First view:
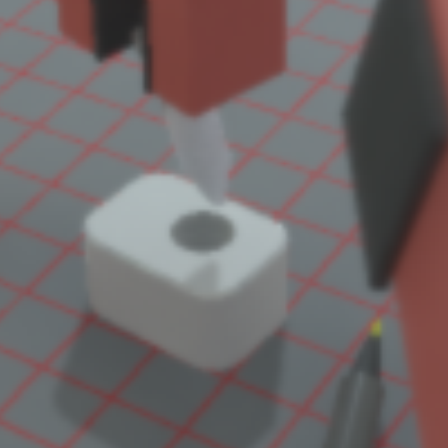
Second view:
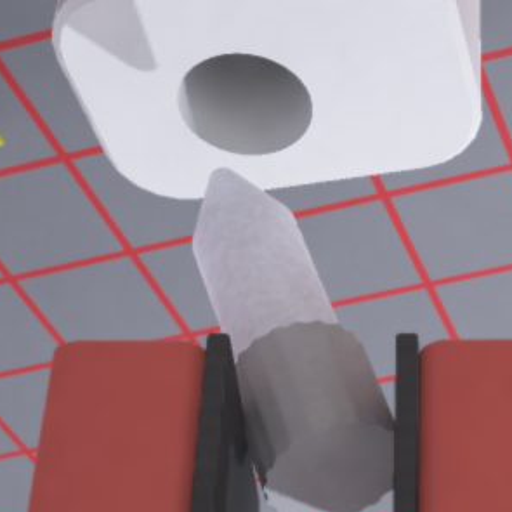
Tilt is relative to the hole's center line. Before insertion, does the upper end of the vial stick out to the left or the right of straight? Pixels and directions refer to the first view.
left

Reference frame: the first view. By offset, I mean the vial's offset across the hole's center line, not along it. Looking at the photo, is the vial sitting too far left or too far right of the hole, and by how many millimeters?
Too far right, 3 mm

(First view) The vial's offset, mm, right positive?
3 mm

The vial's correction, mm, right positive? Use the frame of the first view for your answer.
-3 mm

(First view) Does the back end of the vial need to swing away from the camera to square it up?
No
